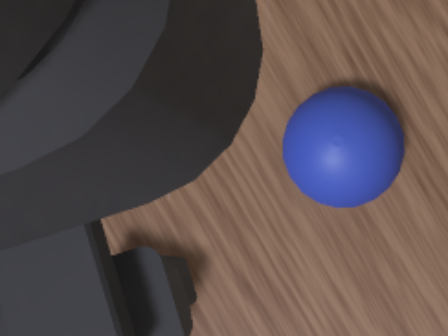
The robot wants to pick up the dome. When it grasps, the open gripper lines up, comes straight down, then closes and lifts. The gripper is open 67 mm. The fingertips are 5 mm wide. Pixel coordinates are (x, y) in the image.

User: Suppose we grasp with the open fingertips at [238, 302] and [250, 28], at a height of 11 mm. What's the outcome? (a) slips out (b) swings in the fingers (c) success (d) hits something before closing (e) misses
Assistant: e
